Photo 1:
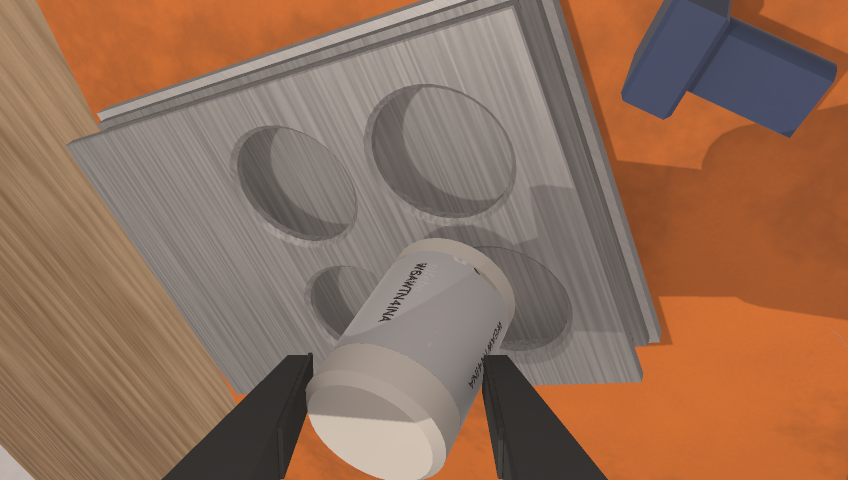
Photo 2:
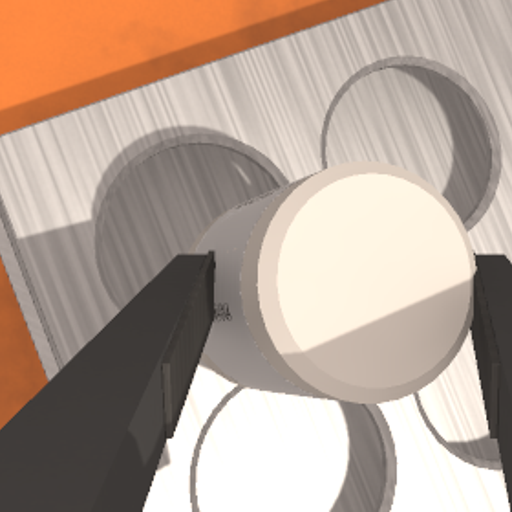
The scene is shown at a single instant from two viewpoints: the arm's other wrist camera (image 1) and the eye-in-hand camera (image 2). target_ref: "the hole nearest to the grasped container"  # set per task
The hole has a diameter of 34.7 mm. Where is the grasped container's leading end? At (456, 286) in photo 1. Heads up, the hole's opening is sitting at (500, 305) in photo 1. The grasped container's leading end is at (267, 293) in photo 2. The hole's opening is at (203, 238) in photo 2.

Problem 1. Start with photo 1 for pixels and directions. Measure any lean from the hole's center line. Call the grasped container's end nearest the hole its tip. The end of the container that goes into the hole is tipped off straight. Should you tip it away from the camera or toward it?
away
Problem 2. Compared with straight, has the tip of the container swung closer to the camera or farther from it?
closer
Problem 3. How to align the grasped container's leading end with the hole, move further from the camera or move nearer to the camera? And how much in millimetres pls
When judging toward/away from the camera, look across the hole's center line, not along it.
Further, 6.5 mm
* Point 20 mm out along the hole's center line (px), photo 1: (478, 358)
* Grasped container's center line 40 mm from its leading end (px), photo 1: (386, 405)
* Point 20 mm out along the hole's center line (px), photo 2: (228, 230)
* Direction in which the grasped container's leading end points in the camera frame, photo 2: [-0.39, 0.21, 0.89]
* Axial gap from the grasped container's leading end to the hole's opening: 7.4 mm
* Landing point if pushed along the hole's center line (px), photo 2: (257, 294)
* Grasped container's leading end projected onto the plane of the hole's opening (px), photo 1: (465, 268)
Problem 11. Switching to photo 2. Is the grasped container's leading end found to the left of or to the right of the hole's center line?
Right
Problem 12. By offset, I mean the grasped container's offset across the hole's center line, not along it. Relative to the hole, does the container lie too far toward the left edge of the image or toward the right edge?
It lies too far toward the right edge.
